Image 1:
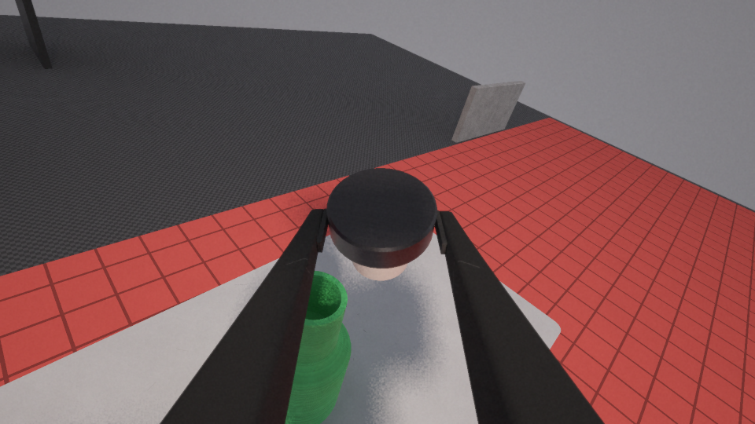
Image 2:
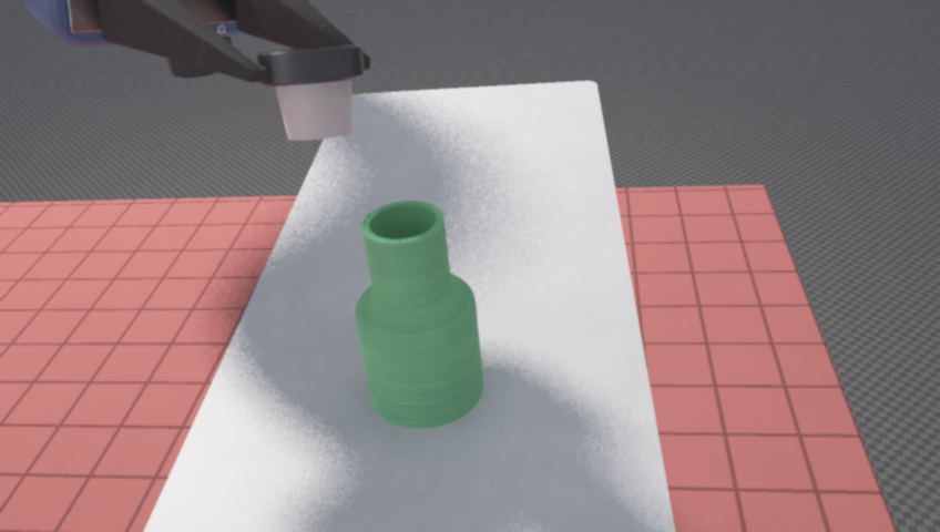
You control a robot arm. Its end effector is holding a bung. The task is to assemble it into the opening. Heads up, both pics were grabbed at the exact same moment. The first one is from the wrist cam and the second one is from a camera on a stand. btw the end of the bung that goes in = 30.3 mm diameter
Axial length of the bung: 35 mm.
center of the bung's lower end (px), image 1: (380, 255)
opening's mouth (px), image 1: (313, 295)
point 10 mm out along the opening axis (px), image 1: (315, 284)
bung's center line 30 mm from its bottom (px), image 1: (381, 213)
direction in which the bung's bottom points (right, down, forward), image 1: [-0.01, 0.64, 0.77]
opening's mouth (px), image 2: (402, 221)
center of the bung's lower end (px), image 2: (320, 135)
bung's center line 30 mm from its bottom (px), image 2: (310, 62)
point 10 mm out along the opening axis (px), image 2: (399, 202)
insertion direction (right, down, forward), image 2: [0.08, 0.82, 0.56]
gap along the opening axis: 0.0491 m
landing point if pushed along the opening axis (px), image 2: (340, 235)
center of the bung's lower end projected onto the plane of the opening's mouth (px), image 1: (360, 320)
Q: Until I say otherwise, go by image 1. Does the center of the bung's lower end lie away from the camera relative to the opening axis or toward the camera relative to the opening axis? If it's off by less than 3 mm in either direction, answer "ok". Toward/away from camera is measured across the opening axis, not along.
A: toward
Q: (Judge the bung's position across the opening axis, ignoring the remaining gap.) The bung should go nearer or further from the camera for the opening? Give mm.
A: Further, 9.0 mm.
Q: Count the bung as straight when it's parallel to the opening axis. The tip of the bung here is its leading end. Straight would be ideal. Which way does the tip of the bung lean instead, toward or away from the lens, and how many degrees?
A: Away from the lens, 15°
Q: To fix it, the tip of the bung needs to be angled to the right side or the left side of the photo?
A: It needs to be angled to the left side.
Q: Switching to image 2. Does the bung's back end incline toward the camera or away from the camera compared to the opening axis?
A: away
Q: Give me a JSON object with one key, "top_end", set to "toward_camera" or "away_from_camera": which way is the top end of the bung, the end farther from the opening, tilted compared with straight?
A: {"top_end": "away_from_camera"}
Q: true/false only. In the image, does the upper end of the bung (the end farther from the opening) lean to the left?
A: false
